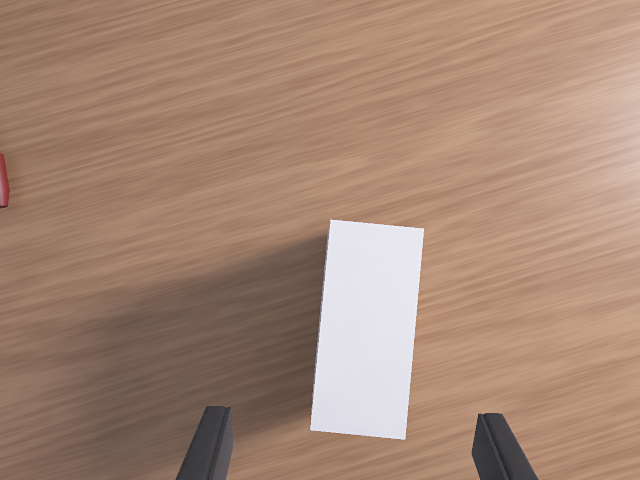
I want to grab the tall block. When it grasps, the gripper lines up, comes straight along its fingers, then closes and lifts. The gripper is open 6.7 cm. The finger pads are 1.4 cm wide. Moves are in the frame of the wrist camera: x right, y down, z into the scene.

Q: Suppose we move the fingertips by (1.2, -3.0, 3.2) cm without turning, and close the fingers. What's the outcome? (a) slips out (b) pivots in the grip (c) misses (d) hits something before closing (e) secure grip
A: e
